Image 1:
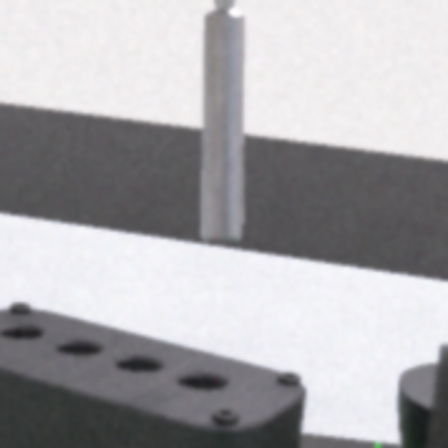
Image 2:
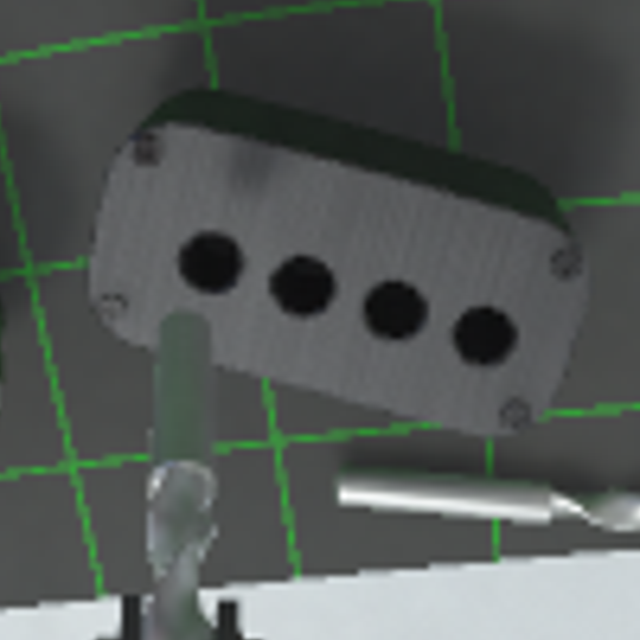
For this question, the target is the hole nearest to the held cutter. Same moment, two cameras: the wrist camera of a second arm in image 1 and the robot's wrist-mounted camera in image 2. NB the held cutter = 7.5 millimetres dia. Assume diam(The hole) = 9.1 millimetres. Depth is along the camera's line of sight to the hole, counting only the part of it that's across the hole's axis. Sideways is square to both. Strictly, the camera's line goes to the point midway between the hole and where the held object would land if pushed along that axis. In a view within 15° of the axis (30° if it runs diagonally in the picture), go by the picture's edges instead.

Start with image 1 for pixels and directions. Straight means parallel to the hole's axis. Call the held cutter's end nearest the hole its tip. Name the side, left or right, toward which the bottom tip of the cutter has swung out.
right
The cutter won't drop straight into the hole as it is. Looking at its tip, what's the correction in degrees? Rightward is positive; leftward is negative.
-4°
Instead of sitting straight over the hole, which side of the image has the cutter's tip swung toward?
Right
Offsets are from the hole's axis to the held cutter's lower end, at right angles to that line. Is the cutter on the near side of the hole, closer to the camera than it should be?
No
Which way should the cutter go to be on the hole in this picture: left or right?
left
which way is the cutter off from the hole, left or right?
right
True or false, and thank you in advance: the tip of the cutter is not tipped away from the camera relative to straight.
True
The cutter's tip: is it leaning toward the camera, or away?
toward
